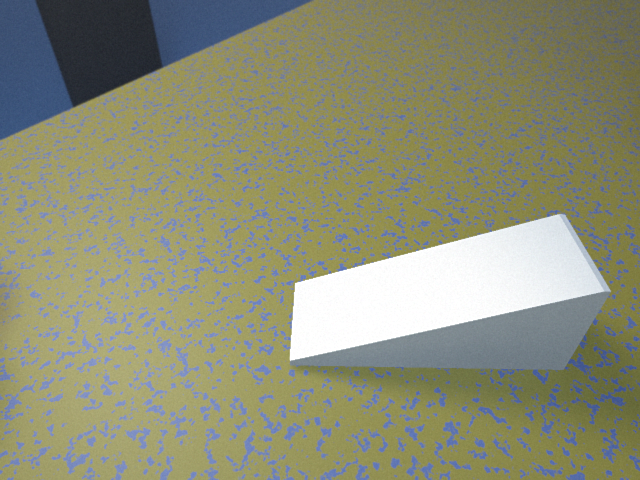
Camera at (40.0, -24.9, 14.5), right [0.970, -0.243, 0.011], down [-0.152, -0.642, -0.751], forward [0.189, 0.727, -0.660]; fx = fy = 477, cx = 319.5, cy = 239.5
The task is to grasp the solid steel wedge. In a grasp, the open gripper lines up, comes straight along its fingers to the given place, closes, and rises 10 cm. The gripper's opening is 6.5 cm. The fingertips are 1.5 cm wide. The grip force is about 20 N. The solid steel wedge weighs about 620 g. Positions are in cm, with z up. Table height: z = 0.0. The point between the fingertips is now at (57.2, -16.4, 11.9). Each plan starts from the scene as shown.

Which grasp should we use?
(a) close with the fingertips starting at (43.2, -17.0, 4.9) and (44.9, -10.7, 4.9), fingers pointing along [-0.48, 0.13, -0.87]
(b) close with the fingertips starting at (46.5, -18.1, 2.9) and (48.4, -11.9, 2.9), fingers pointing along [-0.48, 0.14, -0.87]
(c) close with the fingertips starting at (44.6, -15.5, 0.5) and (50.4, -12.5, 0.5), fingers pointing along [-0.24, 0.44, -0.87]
(b)
